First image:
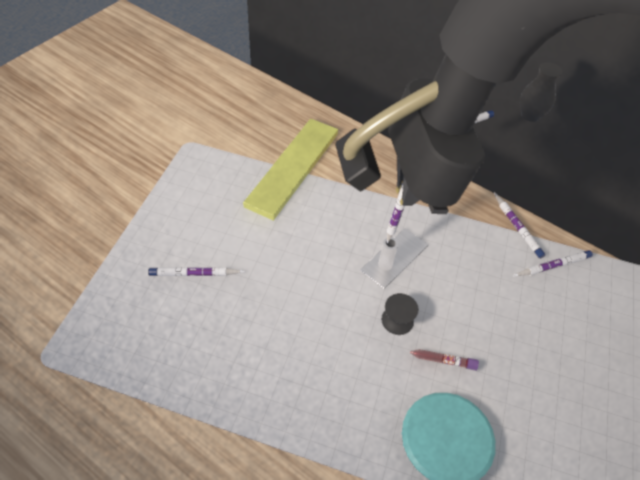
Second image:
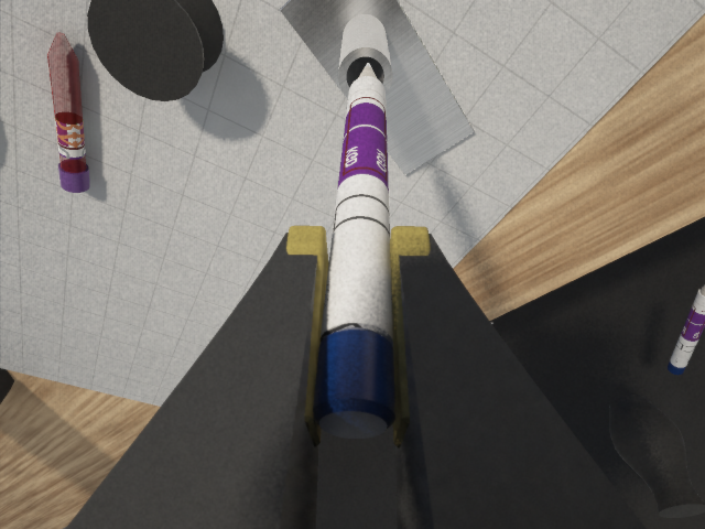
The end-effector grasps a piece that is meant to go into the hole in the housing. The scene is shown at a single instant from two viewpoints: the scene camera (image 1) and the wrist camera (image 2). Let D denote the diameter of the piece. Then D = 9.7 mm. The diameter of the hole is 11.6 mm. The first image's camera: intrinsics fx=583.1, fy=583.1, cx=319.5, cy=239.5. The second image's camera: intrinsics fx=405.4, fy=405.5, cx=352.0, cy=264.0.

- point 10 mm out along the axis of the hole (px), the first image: (392, 237)
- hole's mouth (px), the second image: (365, 77)
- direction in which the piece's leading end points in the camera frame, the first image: [-0.11, 0.58, 0.81]
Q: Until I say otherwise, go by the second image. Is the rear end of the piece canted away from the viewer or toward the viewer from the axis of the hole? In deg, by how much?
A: away, 3.1°
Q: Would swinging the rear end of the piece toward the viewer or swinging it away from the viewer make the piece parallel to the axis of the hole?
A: toward
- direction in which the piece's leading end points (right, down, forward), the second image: [0.04, -0.72, 0.69]
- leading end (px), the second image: (368, 64)
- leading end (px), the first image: (387, 242)
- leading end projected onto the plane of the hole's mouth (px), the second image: (368, 63)
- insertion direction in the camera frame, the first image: [-0.05, 0.59, 0.80]
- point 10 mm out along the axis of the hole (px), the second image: (365, 89)
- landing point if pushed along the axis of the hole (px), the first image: (387, 243)
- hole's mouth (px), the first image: (390, 243)
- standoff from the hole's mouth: 1.2 mm
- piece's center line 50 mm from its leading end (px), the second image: (364, 154)
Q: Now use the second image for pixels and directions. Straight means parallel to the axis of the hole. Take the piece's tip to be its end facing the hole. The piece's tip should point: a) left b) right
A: a
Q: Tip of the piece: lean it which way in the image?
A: Left
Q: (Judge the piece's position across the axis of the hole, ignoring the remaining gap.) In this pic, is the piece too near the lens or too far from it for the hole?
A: Too near
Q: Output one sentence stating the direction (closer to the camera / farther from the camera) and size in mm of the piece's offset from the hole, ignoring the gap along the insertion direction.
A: The piece is 3.9 mm closer to the camera.
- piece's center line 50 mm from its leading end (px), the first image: (396, 214)
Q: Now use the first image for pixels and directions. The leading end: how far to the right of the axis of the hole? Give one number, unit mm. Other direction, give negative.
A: -3.9
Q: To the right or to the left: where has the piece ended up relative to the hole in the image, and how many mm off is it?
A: To the left, 3.9 mm
